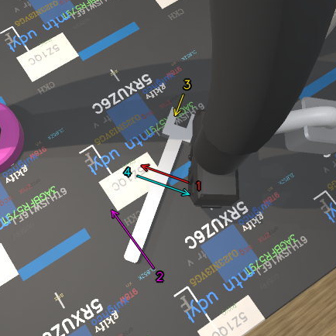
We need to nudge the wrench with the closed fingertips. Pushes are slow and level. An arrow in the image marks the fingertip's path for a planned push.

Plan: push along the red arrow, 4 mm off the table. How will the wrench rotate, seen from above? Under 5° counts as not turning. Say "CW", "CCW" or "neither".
CCW
